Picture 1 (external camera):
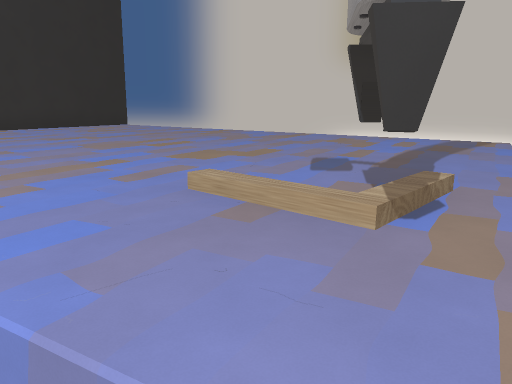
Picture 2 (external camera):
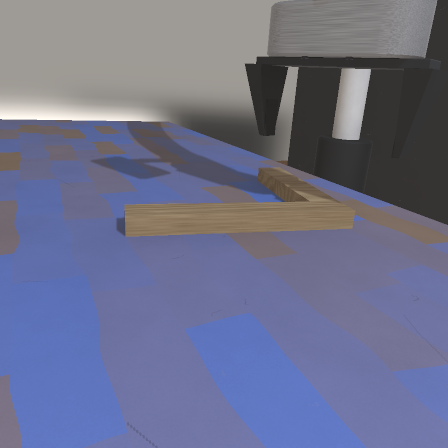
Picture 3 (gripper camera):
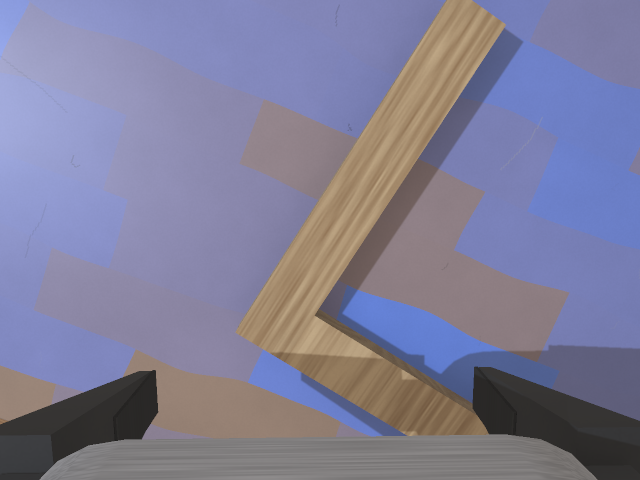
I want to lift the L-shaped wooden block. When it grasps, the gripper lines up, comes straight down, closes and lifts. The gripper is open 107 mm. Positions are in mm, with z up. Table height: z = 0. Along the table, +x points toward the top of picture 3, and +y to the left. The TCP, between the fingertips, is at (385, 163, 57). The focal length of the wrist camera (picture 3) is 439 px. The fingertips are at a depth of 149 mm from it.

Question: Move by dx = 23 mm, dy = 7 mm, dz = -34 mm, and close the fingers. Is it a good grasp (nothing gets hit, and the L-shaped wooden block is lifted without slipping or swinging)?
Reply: No

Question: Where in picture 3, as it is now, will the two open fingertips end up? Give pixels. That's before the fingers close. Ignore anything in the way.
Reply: (166, 297) and (428, 294)

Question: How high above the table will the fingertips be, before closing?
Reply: 23 mm
